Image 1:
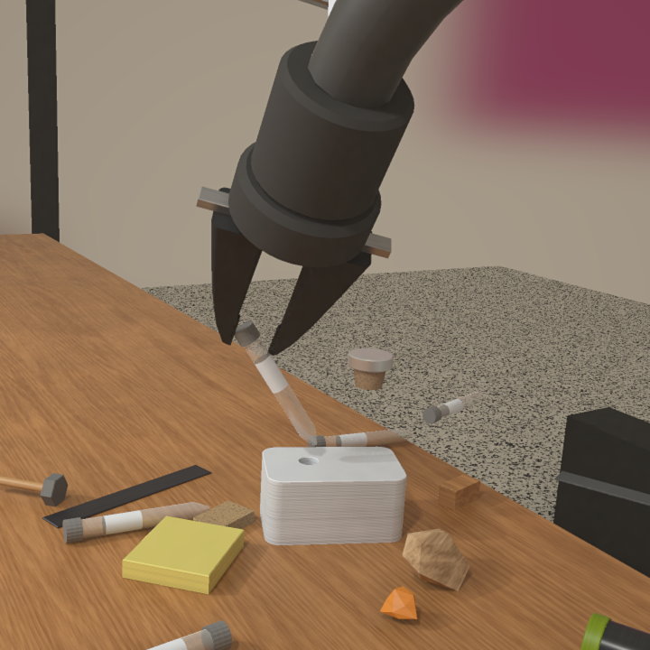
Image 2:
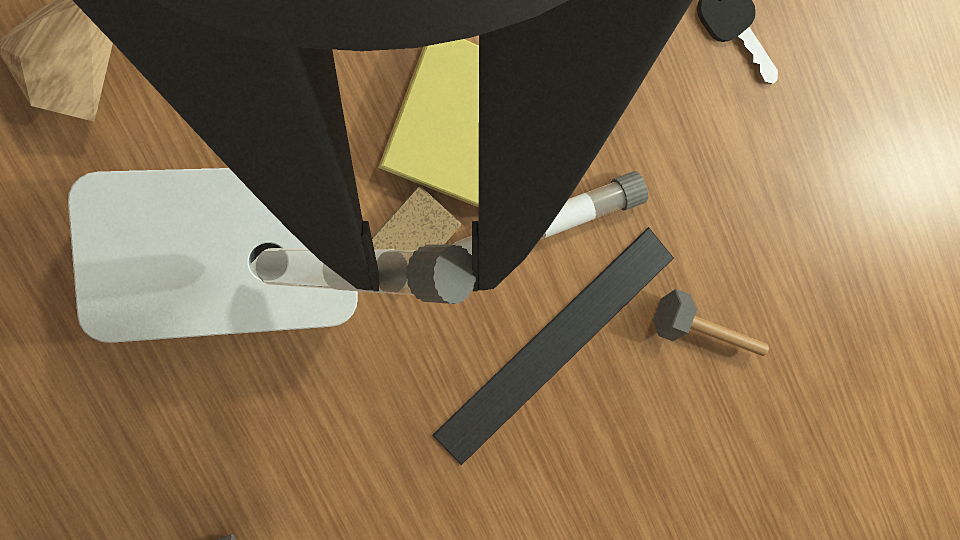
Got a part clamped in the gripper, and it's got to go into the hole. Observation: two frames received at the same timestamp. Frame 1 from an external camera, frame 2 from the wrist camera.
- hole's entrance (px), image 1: [308, 460]
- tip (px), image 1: [315, 443]
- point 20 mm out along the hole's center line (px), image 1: [310, 431]
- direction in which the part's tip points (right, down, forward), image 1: [0.48, 0.82, 0.29]
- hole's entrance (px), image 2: [268, 261]
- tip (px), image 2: [255, 265]
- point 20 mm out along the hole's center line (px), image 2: [266, 265]
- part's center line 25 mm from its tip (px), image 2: [299, 267]
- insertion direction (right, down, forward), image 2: [-0.23, -0.07, 0.97]
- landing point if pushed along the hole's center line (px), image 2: [256, 263]
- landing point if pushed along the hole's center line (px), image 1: [314, 460]
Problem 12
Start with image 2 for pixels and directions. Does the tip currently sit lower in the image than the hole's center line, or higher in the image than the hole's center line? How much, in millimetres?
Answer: 0.4 mm lower
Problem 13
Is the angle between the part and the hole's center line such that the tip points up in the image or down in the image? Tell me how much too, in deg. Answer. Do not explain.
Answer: 1° down
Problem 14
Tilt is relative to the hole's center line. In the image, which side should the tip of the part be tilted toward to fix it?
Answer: Right
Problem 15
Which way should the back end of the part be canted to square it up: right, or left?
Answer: It should be canted left.
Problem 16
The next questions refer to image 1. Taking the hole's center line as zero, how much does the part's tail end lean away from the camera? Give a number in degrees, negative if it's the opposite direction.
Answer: -6
